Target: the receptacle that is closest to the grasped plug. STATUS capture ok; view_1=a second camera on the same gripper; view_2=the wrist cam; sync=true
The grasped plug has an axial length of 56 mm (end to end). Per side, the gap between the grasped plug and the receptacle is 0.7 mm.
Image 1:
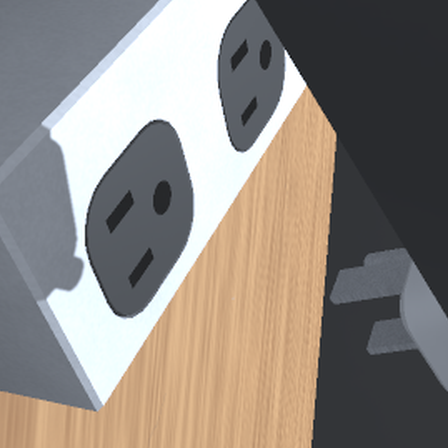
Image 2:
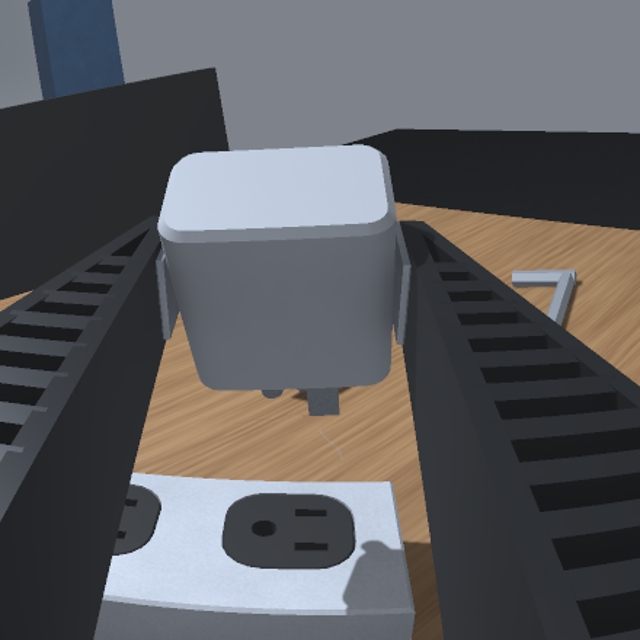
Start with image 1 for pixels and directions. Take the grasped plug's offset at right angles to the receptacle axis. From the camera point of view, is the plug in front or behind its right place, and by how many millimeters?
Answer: Behind, 1.0 mm
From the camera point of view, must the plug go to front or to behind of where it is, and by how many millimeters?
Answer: To front, 1.0 mm
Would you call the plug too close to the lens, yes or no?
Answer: No
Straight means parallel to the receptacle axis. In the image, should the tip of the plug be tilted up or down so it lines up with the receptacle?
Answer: up
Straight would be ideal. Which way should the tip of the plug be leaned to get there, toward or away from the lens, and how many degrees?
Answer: Toward the lens, 17°
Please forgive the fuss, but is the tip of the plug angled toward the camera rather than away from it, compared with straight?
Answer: No
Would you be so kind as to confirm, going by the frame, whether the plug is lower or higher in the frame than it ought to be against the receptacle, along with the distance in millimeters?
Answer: Lower, 3.8 mm
